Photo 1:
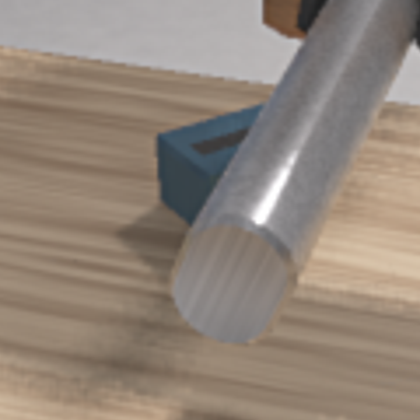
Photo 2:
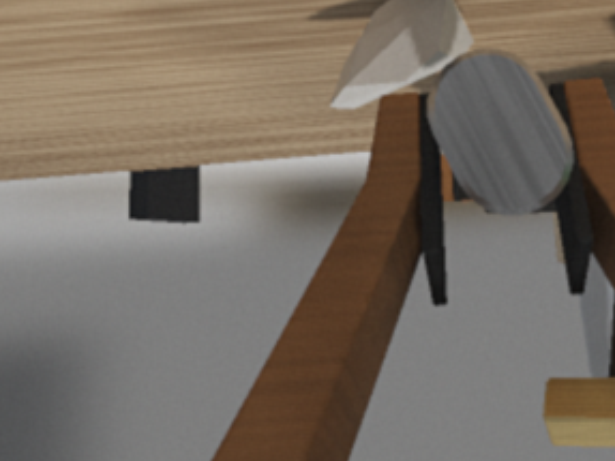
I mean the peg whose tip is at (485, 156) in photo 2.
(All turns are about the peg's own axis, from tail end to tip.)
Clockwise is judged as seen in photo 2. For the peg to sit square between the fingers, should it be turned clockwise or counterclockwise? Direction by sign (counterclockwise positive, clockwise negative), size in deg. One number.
-23
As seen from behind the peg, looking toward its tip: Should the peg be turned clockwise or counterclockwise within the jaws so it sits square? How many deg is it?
clockwise, 23°
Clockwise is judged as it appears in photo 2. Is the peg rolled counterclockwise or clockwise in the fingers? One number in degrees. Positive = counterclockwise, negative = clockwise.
23
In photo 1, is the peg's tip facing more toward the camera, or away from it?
toward
